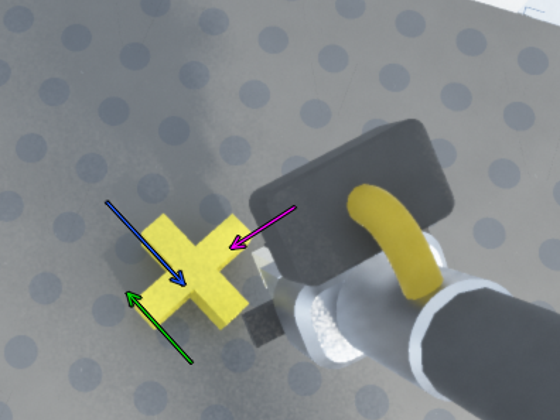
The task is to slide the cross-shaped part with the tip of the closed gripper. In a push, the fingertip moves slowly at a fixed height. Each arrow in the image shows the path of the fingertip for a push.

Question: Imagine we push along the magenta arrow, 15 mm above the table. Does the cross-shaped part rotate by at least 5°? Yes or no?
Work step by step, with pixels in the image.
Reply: The push goes from [294, 207] to [232, 247].
In the image, it goes mostly left.
The center of mass is at [192, 272].
The push's line passes through the center of mass.
Pushing left, through the center of mass, slides it with almost no turn.
Answer: No
